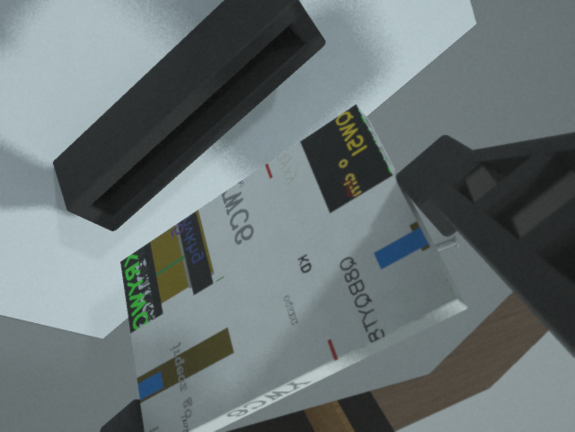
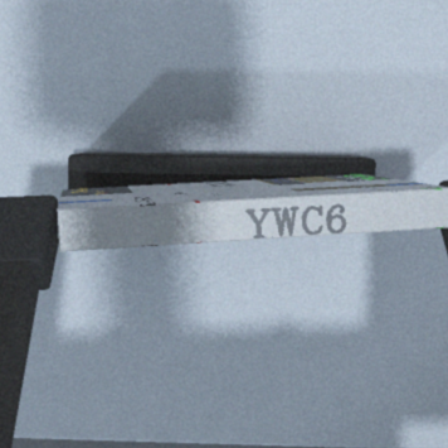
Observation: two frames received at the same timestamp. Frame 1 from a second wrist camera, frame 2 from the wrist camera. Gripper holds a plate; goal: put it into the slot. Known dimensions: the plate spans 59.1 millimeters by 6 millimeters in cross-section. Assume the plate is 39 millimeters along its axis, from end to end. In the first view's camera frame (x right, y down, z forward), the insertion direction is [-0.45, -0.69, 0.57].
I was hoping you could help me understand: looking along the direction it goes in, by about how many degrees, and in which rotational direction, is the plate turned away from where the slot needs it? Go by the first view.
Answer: 3° counterclockwise

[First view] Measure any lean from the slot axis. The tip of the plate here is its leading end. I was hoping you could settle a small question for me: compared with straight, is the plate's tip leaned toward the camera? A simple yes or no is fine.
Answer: Yes

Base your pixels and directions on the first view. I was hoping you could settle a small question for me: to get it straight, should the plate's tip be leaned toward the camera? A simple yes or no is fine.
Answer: No
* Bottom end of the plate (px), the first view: (236, 194)
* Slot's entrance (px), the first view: (196, 127)
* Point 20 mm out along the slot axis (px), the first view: (231, 185)
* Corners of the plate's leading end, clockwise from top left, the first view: (120, 260), (355, 103), (369, 119), (141, 268)
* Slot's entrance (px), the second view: (220, 190)
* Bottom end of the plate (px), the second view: (217, 197)
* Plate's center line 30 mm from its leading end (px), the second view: (249, 212)
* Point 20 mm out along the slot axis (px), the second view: (217, 197)
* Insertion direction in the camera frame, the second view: [0.05, -0.03, 1.00]
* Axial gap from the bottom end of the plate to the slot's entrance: 22 mm
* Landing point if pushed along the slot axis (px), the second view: (220, 188)
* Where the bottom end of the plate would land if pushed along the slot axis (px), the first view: (197, 128)

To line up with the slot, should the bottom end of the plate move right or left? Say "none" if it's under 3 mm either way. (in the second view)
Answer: none
